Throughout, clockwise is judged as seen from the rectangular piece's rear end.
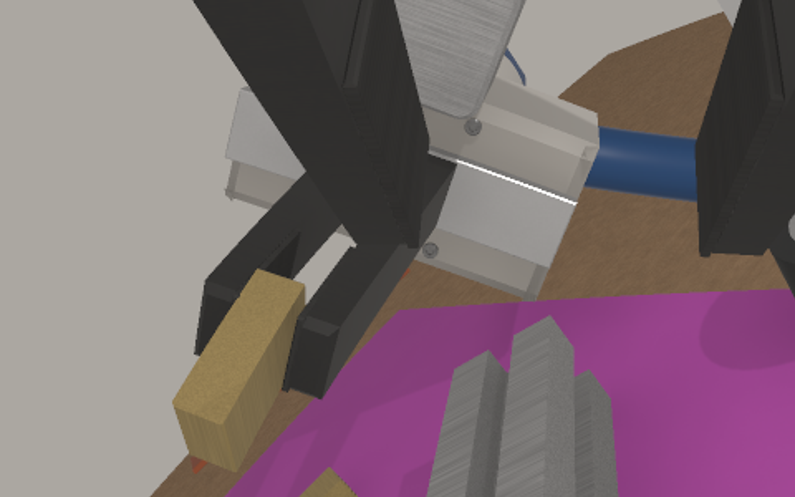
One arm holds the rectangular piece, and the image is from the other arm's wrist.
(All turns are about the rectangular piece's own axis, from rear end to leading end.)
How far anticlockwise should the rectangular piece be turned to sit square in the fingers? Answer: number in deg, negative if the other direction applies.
6
